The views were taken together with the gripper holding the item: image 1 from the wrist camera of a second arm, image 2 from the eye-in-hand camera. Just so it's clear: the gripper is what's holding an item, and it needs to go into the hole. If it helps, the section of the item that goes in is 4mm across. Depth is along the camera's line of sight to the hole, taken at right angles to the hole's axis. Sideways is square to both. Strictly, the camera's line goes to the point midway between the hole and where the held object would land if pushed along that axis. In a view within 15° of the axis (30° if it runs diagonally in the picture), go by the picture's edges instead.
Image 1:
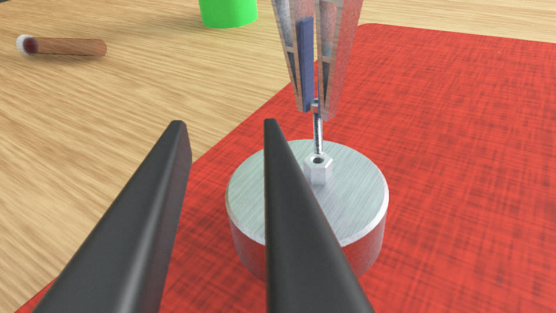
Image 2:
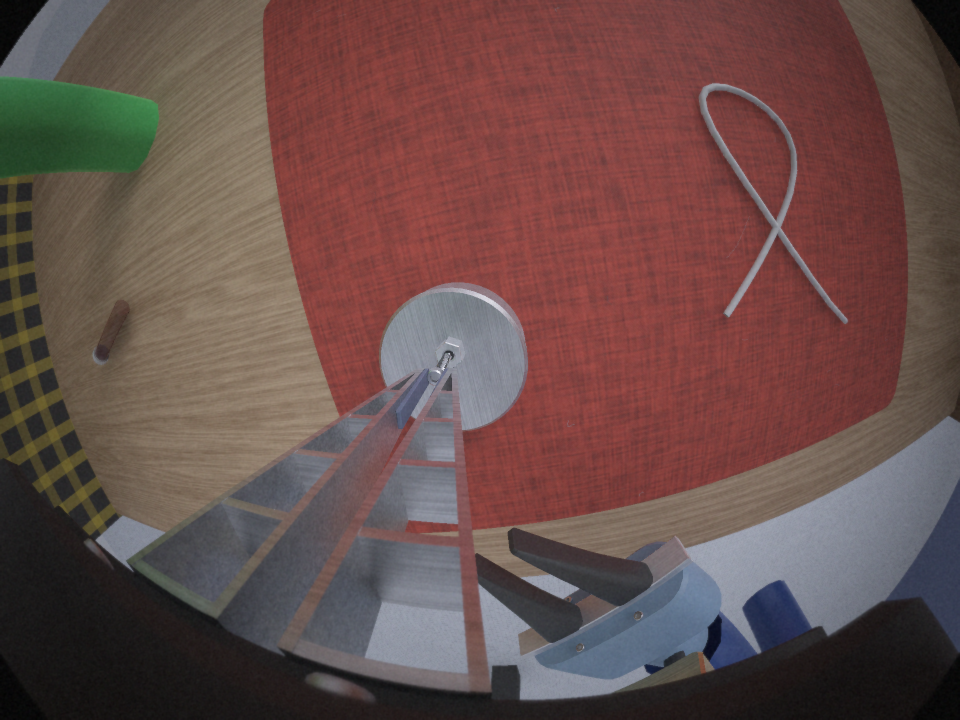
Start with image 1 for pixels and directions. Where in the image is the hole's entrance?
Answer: (317, 159)

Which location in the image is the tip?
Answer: (318, 152)

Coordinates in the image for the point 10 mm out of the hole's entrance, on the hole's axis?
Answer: (317, 141)

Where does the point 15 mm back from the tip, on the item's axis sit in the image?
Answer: (317, 124)

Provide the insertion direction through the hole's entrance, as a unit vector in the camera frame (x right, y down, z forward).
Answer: [0.08, 0.79, 0.61]

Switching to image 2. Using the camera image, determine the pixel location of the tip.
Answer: (447, 356)

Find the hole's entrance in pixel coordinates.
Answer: (448, 355)

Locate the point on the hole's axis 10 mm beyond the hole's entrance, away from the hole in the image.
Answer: (444, 362)

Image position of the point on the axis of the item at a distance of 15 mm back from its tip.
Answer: (440, 368)

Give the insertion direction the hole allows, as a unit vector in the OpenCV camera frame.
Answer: [0.08, -0.30, 0.95]

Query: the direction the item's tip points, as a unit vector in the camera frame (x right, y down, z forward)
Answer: [0.09, -0.31, 0.95]

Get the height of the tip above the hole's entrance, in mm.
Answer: 3.6

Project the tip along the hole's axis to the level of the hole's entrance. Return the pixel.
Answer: (448, 354)

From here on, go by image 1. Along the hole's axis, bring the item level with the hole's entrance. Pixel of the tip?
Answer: (318, 158)

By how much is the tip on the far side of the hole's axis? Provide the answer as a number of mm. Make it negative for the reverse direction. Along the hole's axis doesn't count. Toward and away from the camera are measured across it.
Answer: 0.5

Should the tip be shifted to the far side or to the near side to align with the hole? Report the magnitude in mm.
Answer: 0.5 mm to the near side

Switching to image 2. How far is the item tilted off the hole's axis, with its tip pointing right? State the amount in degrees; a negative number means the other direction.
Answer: 0

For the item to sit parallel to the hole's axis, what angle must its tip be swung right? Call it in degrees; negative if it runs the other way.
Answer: 0
